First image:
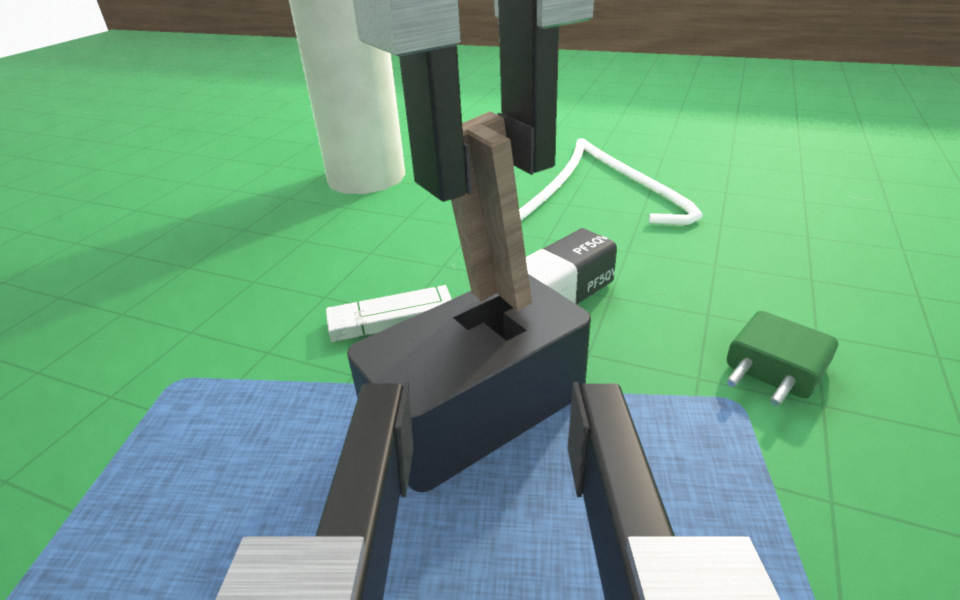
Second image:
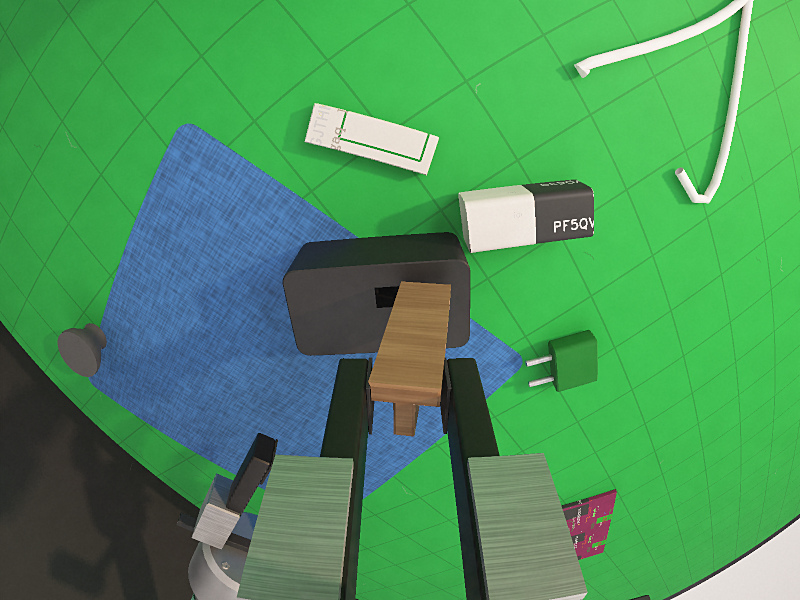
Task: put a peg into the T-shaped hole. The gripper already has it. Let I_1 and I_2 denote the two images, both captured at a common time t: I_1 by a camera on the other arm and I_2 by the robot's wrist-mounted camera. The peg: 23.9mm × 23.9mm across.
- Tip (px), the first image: (509, 295)
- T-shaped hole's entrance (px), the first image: (496, 320)
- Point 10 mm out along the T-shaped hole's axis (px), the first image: (496, 301)
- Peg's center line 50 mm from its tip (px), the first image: (492, 196)
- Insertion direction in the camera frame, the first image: [0.05, 0.81, 0.58]
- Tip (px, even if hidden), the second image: (425, 303)
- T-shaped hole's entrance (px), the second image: (403, 310)
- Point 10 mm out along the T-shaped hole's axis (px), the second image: (403, 319)
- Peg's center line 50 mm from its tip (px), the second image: (413, 366)
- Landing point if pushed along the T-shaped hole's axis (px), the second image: (425, 299)
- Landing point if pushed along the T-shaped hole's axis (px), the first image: (509, 304)
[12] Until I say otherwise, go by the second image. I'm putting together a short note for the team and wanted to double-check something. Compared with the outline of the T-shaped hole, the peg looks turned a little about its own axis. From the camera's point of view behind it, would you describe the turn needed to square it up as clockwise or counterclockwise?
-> Counterclockwise
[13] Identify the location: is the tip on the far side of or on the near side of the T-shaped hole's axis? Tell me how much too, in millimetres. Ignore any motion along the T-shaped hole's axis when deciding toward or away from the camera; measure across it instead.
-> Near side, 5 mm
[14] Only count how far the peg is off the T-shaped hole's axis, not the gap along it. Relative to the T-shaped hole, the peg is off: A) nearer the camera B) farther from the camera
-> A
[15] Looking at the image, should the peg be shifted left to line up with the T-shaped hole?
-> Yes
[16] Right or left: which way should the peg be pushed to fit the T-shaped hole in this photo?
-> It should be pushed to the left.
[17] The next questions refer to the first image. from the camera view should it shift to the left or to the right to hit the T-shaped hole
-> to the left
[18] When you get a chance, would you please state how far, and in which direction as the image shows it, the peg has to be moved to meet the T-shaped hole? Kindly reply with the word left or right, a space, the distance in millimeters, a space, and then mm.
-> left 6 mm
